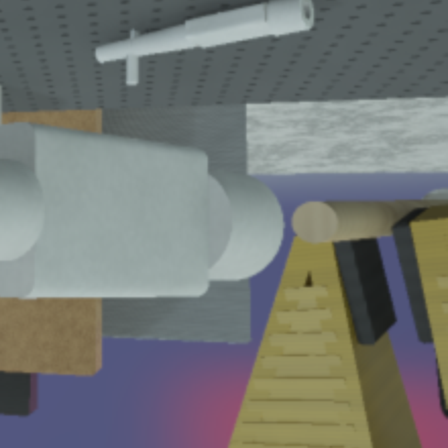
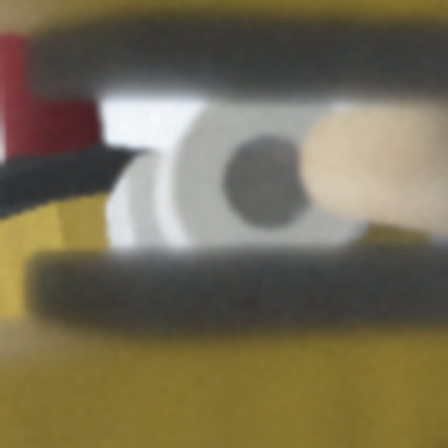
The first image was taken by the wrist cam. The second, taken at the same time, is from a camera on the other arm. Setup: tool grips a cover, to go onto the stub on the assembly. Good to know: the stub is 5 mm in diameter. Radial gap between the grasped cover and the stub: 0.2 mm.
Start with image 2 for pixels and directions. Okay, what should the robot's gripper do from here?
Swing the cover's back end 4° left and 7° up in the image, pivoting on its leading end. Shift the cover 1.4 mm up in the image. Then push it straight on.
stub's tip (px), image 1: (314, 222)
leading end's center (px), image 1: (230, 226)
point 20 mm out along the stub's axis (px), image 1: (244, 226)
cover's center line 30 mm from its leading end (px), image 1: (42, 212)
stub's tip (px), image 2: (352, 162)
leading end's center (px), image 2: (269, 182)
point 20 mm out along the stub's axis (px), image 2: (266, 156)
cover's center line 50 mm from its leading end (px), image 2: (191, 238)
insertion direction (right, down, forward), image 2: [0.28, 0.02, -0.96]
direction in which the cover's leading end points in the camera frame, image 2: [0.20, -0.09, -0.97]
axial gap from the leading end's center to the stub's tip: 20.0 mm
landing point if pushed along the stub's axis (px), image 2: (356, 193)
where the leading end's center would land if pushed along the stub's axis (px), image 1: (301, 222)
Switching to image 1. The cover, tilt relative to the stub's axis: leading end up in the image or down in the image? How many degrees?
down, 4°
